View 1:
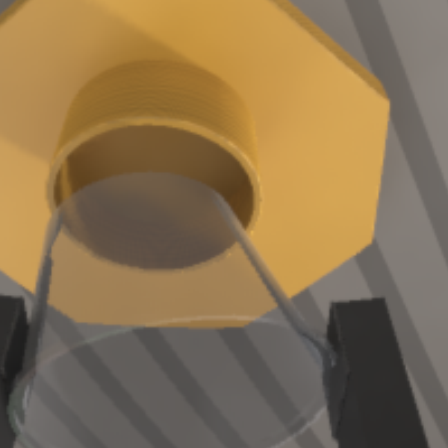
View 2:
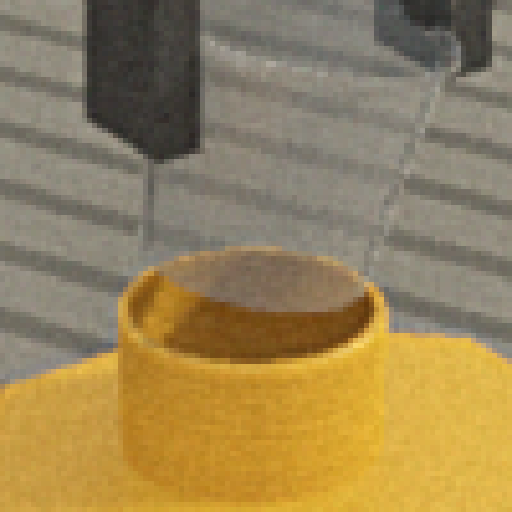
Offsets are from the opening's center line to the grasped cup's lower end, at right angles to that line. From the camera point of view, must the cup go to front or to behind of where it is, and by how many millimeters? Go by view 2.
To behind, 3.8 mm

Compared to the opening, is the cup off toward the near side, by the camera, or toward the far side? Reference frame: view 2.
Toward the near side, 3.8 mm.

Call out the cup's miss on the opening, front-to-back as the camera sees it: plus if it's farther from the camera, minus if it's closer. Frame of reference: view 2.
-3.8 mm

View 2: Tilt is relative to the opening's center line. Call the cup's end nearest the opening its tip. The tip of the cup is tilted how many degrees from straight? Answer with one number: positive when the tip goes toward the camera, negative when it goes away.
+4°

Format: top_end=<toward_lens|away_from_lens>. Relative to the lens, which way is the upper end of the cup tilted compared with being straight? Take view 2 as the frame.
top_end=away_from_lens

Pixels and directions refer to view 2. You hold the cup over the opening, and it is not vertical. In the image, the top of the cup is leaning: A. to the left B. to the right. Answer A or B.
B
